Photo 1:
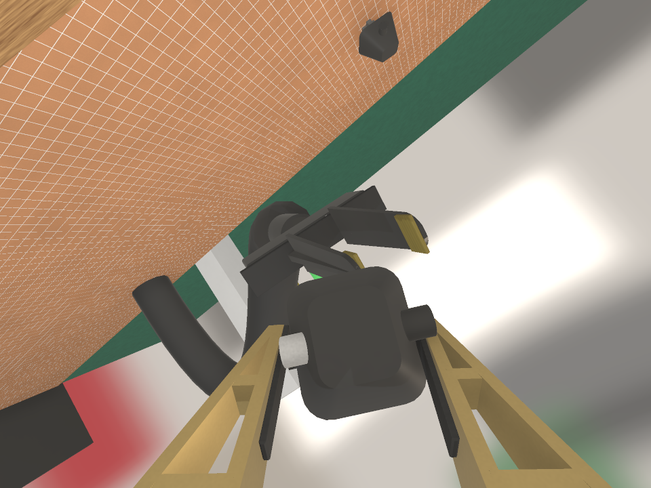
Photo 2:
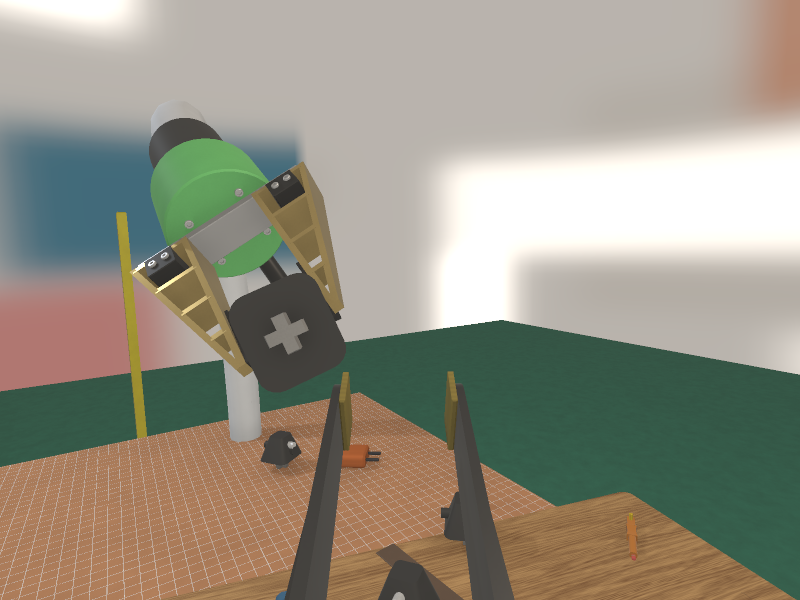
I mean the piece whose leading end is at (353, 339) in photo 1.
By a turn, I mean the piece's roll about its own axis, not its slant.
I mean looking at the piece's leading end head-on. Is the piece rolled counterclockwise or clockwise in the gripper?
clockwise
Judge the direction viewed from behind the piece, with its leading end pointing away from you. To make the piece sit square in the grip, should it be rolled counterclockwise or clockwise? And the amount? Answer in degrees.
clockwise, 10°
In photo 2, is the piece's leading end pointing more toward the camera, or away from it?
toward
